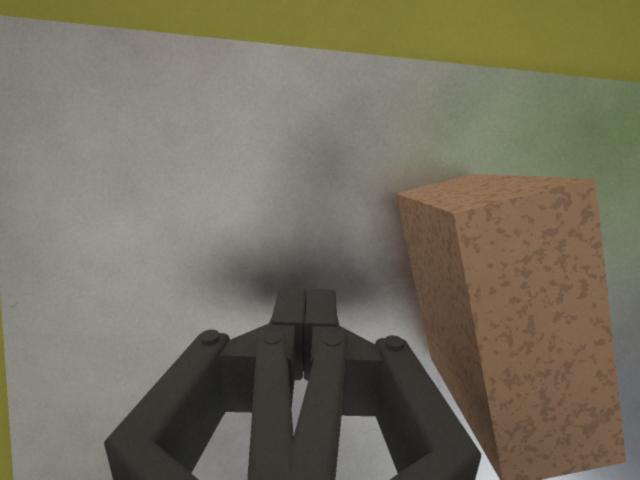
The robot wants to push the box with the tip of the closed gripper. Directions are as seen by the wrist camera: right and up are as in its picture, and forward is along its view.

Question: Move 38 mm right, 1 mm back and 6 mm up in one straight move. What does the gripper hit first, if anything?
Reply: The box

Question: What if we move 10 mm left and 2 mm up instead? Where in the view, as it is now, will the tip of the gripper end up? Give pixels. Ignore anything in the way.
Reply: [274, 309]

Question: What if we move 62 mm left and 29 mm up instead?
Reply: [114, 225]

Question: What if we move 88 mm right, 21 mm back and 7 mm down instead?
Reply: [634, 360]
